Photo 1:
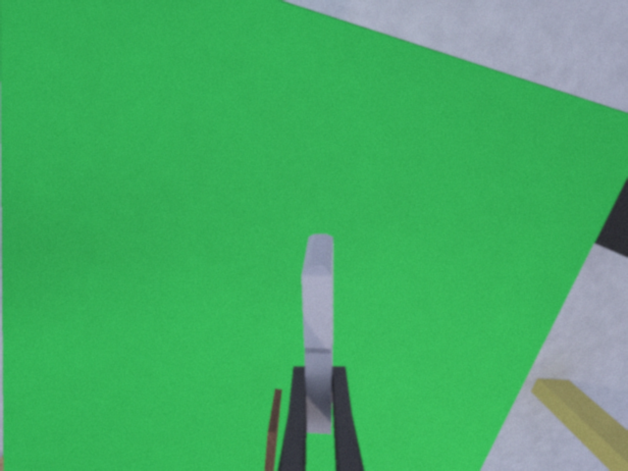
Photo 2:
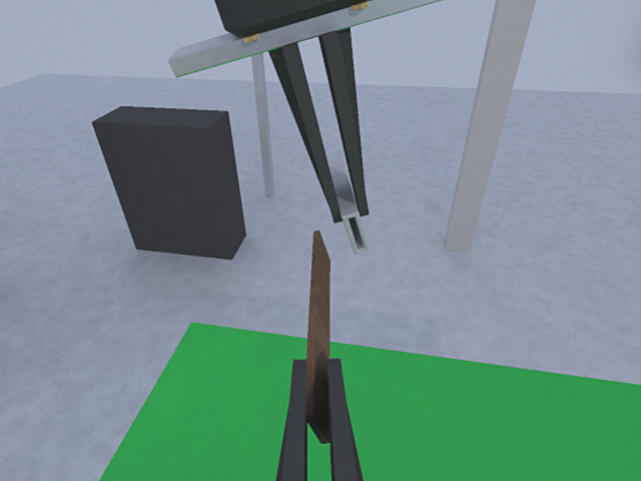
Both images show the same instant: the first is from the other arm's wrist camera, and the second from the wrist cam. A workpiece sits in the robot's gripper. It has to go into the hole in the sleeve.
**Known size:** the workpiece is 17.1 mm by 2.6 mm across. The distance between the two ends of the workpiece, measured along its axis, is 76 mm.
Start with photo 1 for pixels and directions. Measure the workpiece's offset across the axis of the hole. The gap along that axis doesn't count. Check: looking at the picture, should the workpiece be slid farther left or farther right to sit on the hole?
Farther right
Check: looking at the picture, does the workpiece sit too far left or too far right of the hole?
Too far left
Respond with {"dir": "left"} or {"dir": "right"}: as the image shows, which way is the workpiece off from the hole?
{"dir": "left"}
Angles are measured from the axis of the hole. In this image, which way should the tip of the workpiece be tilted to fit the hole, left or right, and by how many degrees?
Left, 7 degrees
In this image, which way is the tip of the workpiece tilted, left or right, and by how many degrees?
Right, 7 degrees
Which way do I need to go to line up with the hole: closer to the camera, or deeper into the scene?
Closer to the camera.
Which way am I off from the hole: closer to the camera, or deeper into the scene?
Deeper into the scene.
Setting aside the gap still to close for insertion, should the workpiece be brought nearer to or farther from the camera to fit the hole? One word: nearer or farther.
nearer
